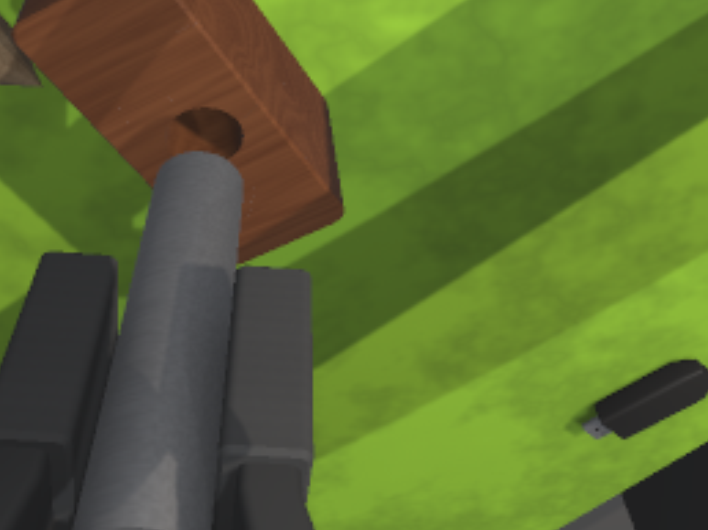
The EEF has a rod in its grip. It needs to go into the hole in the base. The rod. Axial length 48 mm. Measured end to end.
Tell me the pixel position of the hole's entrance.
(204, 137)

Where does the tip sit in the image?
(199, 185)

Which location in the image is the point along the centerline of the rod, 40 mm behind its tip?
(151, 479)

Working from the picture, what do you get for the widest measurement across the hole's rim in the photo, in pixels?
78 px

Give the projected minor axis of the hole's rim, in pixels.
58 px

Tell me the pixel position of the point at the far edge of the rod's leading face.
(197, 218)

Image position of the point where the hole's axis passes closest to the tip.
(200, 218)

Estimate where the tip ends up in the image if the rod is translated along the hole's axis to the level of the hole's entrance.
(203, 106)

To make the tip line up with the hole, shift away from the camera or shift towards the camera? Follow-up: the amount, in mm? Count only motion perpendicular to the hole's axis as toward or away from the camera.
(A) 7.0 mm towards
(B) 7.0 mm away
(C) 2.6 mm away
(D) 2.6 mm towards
B

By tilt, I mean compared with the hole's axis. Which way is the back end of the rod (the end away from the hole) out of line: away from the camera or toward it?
Toward it

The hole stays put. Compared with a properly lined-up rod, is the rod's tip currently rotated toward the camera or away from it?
The tip is rotated 3° away from the camera.

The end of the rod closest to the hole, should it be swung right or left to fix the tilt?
It should be swung left.

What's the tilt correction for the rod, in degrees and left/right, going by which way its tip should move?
5° left
